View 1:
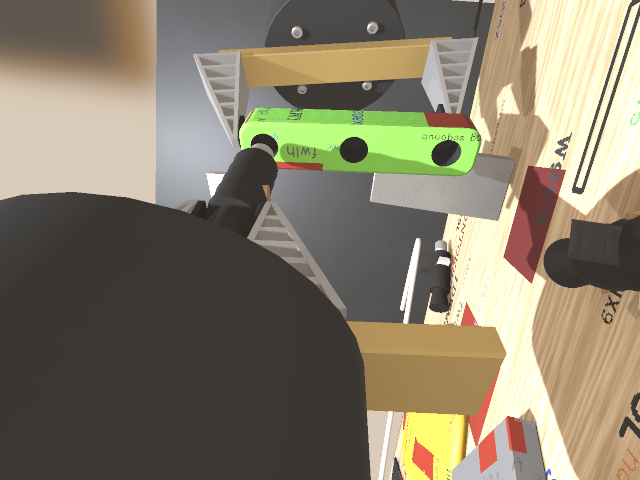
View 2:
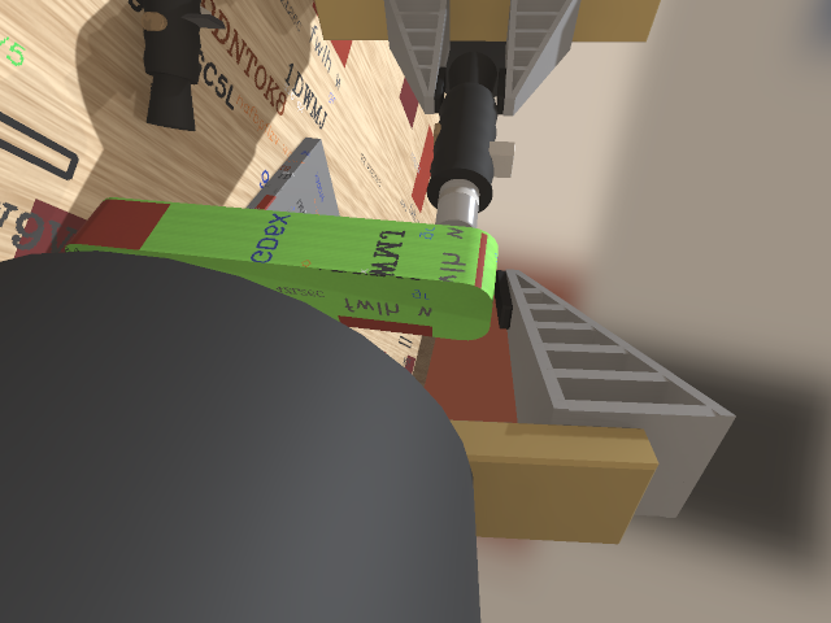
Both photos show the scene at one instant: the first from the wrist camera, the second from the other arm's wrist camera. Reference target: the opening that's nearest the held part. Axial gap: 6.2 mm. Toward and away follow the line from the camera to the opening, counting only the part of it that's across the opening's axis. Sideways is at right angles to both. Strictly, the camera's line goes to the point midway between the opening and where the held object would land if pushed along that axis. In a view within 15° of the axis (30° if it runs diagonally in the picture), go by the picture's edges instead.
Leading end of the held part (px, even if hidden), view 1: (261, 155)
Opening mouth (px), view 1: (264, 146)
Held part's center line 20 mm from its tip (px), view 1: (251, 178)
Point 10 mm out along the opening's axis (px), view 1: (259, 158)
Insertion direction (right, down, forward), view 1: [0.09, -0.64, 0.76]
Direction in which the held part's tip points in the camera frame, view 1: [0.05, -0.59, 0.81]
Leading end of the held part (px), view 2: (455, 233)
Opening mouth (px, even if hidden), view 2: (451, 252)
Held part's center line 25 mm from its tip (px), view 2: (463, 158)
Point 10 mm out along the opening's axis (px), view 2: (457, 220)
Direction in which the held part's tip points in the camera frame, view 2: [-0.13, 0.85, -0.51]
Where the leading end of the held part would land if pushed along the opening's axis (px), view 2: (451, 253)
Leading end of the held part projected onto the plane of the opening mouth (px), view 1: (264, 147)
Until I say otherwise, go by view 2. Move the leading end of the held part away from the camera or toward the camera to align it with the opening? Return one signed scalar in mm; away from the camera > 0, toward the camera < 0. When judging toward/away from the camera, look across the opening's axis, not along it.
0
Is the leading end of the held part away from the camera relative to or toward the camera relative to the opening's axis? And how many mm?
0 mm
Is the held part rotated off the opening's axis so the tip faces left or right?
Right
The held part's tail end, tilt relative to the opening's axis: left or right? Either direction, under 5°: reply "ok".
ok
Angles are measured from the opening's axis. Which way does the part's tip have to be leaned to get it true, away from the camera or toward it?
Toward
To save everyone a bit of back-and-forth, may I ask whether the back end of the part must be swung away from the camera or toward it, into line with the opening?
Away
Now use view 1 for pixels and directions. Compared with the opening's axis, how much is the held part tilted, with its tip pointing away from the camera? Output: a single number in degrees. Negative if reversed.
+5
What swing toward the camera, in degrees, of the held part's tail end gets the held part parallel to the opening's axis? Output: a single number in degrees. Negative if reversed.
-5
